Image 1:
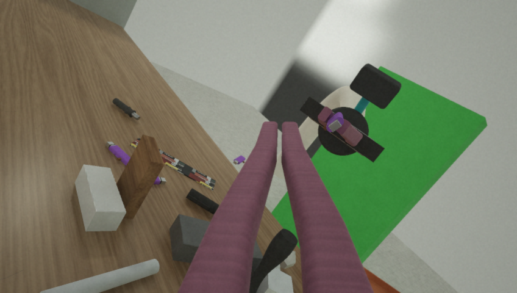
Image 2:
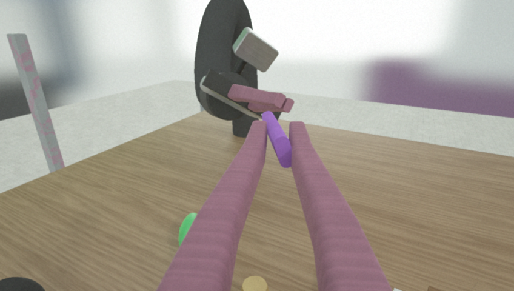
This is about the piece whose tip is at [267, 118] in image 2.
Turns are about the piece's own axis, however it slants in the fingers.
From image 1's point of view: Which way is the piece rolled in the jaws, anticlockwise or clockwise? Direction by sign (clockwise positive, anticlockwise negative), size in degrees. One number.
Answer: 18

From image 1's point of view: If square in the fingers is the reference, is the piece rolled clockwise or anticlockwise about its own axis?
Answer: Clockwise
